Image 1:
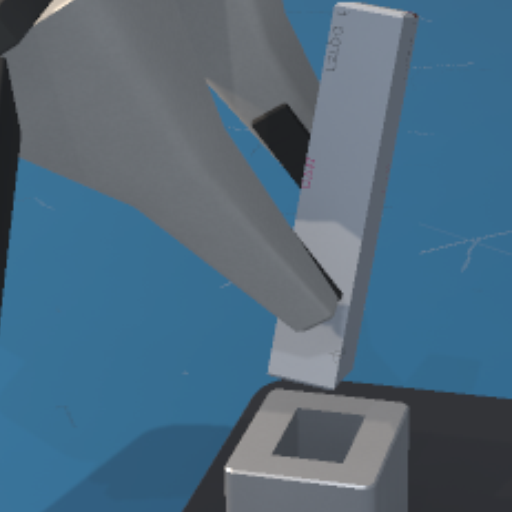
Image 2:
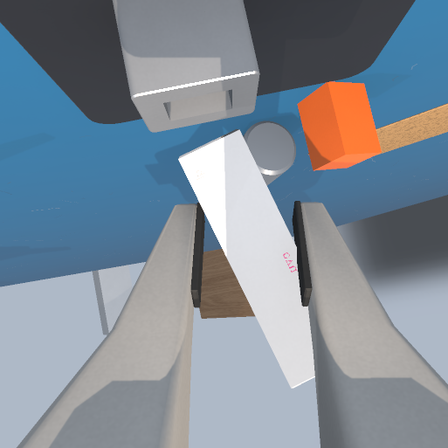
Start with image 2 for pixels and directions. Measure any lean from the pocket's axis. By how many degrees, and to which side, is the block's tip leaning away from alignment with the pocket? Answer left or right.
14 degrees, left

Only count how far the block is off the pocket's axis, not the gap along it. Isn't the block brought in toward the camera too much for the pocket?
Yes

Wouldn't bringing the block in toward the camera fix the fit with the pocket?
No

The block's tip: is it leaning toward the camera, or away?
toward
